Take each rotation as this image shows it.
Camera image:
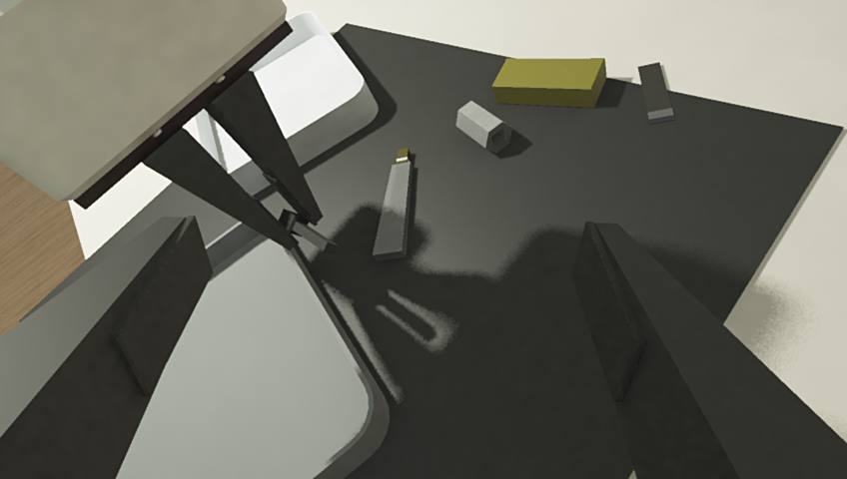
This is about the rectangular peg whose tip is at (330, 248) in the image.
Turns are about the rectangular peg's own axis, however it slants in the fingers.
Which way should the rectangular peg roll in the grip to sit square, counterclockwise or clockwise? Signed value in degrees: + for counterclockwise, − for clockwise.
-24
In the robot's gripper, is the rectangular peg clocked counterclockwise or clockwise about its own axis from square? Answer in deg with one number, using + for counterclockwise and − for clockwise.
24
